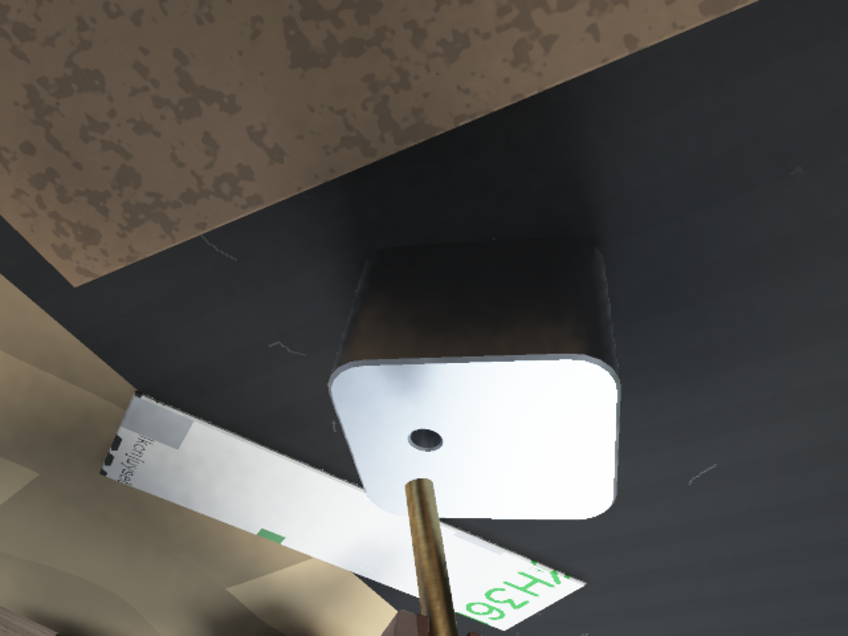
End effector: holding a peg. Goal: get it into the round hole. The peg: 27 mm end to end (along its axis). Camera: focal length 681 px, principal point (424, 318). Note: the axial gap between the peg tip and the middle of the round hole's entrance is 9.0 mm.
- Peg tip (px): (418, 485)
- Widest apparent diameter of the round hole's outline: 31 px
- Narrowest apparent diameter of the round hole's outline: 19 px
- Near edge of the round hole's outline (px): (426, 430)
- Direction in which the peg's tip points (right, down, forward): [-0.14, -0.73, 0.66]
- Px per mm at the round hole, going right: 6.5
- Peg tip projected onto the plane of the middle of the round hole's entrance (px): (426, 435)
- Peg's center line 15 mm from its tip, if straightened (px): (404, 584)
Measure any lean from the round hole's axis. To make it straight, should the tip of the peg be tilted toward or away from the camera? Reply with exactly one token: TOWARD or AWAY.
AWAY
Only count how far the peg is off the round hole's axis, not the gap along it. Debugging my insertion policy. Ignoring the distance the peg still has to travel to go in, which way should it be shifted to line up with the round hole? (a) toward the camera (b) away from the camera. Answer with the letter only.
b
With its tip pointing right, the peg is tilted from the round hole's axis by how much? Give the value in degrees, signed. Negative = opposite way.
-15
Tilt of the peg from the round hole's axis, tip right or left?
Left
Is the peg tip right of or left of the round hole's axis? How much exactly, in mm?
0 mm
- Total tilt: 16°
